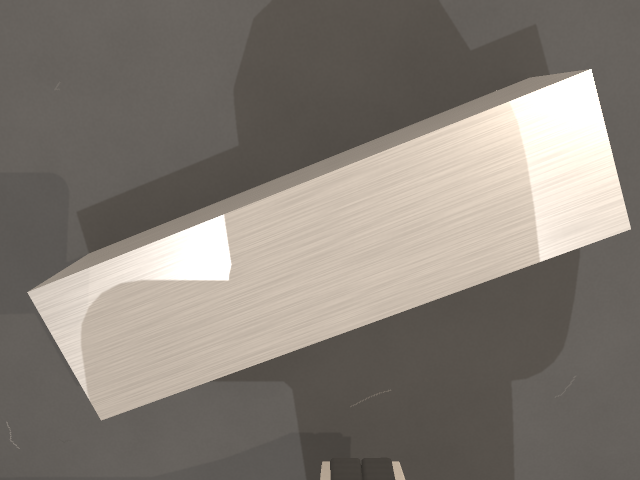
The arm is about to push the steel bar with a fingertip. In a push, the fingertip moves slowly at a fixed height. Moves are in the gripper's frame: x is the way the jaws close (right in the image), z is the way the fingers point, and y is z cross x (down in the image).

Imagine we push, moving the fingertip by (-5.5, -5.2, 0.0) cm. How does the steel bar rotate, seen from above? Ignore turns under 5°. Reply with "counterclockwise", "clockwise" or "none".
clockwise

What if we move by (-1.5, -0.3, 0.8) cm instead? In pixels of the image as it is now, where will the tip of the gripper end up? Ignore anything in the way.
(307, 452)

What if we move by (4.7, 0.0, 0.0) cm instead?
(529, 479)
